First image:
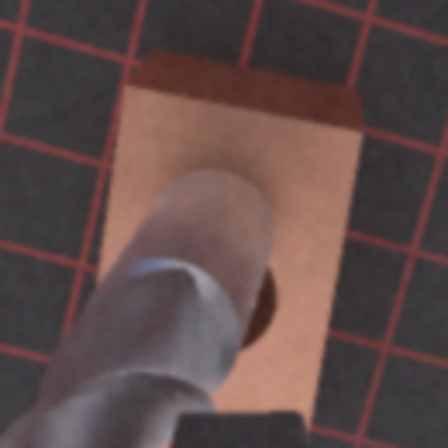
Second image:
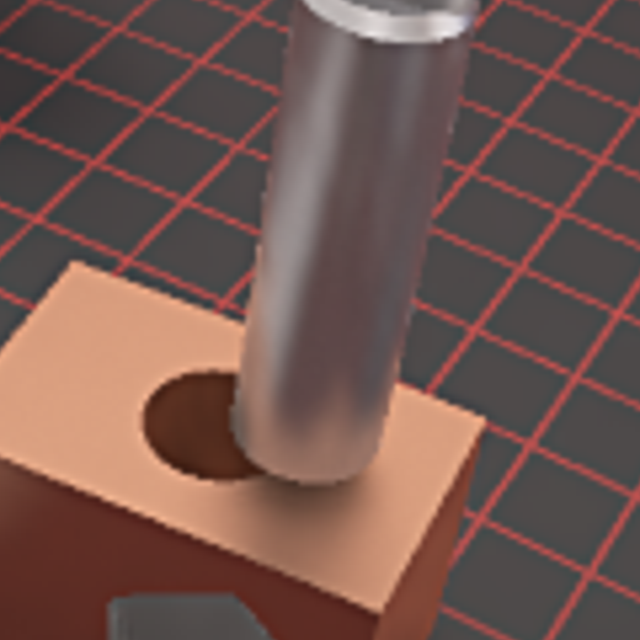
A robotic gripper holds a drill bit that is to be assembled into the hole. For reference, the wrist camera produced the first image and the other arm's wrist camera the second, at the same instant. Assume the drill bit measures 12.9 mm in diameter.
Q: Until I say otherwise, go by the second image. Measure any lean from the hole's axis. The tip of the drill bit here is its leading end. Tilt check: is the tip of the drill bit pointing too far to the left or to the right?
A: left
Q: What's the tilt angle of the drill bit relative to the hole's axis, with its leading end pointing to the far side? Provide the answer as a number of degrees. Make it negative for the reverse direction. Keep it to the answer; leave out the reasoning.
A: -1
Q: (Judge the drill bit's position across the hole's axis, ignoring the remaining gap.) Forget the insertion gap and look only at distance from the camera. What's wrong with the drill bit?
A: Too close to the camera.
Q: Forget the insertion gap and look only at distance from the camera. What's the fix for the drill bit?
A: Move it away from the camera.
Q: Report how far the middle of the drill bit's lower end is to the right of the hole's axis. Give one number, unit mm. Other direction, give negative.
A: 7.5
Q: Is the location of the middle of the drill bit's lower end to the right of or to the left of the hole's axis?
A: right
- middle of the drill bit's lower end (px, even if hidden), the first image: (214, 228)
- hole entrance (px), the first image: (215, 296)
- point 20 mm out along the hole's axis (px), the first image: (201, 348)
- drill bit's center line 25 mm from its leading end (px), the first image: (188, 280)
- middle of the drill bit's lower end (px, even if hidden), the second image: (305, 437)
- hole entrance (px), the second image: (218, 424)
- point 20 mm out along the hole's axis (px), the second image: (235, 250)
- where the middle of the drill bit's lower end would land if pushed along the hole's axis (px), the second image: (303, 446)
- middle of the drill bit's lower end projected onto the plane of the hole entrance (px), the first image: (214, 226)
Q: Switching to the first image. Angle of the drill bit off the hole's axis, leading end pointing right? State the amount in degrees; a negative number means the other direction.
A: 2
